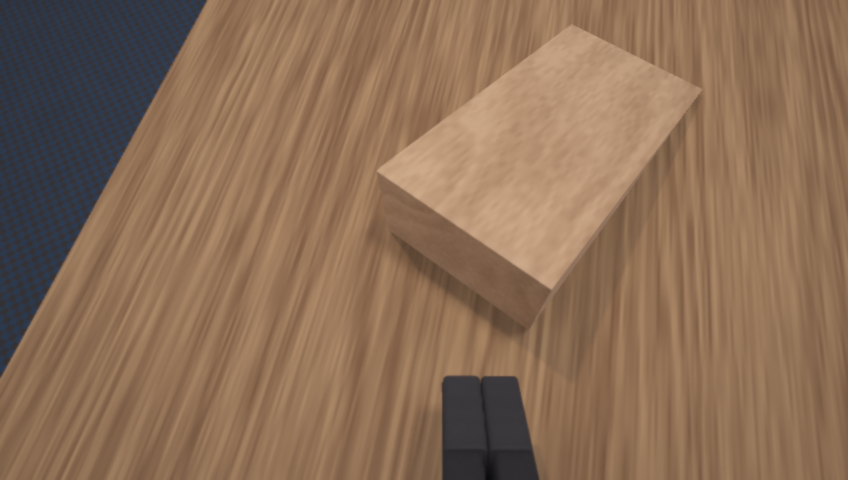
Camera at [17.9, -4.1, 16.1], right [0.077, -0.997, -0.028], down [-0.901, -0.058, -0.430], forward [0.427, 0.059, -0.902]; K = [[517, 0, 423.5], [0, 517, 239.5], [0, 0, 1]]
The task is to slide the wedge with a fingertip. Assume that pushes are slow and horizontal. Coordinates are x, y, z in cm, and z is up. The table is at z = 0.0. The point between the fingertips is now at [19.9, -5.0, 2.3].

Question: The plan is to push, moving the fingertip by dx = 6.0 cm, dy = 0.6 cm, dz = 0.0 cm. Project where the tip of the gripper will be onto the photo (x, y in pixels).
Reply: [465, 200]

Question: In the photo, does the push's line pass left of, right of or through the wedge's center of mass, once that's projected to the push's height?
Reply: Left of it

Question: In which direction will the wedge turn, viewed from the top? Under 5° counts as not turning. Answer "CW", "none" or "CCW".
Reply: CW

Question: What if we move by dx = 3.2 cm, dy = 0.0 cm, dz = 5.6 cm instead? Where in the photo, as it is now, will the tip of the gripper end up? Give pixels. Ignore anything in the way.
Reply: [505, 183]
